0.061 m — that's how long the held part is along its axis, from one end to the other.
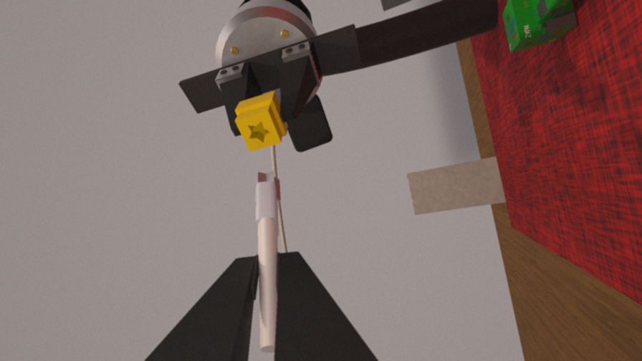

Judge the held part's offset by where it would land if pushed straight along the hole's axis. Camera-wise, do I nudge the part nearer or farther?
nearer
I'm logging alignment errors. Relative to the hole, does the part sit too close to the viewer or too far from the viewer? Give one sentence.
It sits too far from the viewer.
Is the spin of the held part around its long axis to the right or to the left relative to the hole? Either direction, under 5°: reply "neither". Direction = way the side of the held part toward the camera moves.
right
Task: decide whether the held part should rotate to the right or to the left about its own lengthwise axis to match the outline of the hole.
left
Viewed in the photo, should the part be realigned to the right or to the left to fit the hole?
Left
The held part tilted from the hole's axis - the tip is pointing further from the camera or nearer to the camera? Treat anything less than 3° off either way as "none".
nearer
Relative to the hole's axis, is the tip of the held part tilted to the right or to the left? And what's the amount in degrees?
10° left
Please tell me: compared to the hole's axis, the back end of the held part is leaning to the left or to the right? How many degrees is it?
10° right
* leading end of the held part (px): (267, 177)
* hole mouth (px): (258, 132)
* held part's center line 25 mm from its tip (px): (267, 232)
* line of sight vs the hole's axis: 26°
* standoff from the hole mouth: 20.4 mm
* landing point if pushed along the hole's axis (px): (271, 153)
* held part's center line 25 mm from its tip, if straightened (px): (259, 219)
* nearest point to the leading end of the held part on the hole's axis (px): (251, 154)
